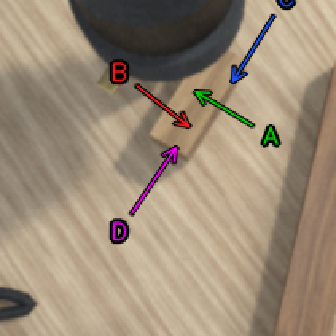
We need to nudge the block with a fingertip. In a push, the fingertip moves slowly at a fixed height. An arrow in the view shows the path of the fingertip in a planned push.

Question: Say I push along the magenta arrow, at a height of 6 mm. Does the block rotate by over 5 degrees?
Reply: No.
